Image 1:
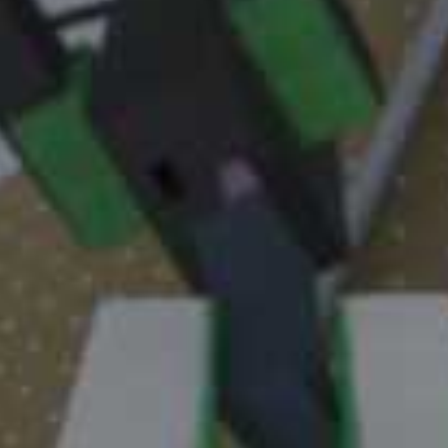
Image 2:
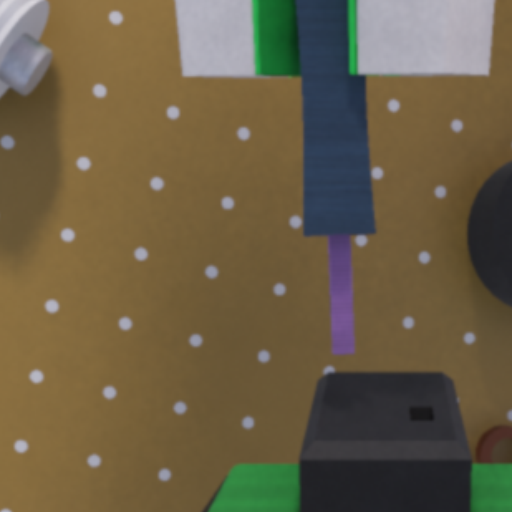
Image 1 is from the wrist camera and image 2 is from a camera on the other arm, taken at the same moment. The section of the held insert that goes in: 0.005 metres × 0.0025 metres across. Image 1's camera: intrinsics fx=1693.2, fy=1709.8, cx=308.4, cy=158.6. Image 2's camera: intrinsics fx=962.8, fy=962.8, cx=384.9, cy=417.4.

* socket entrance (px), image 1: x=168, y=180
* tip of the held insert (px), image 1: x=243, y=179
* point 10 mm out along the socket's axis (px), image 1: x=163, y=219
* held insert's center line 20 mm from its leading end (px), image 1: x=261, y=286
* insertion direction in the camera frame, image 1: [-0.03, -0.39, 0.92]
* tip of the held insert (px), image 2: x=343, y=351
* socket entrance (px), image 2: x=421, y=413
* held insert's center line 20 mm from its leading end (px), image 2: x=336, y=168
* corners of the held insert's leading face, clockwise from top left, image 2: x=332, y=350, x=353, y=349, x=354, y=353, x=332, y=354
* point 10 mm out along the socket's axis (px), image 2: x=422, y=327
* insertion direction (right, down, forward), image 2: [0.00, 0.95, 0.32]
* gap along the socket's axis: 6.9 mm
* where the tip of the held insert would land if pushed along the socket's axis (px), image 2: x=344, y=410
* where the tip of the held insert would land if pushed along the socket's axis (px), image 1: x=243, y=154

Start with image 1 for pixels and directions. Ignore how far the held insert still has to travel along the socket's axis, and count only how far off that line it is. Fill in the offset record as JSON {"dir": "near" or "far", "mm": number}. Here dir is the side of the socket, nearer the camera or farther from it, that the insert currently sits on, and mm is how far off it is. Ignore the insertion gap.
{"dir": "near", "mm": 3.9}

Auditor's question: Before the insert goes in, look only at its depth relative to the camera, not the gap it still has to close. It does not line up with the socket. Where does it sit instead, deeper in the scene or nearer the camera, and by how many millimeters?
Nearer the camera, 3.9 mm

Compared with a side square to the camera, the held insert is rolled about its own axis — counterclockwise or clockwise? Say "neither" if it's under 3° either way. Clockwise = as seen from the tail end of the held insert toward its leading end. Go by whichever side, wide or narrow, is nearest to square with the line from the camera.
counterclockwise

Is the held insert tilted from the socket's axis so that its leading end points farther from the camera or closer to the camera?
closer

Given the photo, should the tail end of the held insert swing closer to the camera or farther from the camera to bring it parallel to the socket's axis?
closer

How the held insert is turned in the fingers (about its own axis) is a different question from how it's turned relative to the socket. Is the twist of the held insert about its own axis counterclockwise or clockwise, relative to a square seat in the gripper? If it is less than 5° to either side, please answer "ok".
counterclockwise

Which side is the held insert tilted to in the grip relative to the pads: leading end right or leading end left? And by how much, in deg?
5° left

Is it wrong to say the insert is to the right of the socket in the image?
No

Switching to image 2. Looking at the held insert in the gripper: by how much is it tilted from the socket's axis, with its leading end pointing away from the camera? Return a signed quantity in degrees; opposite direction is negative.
-8
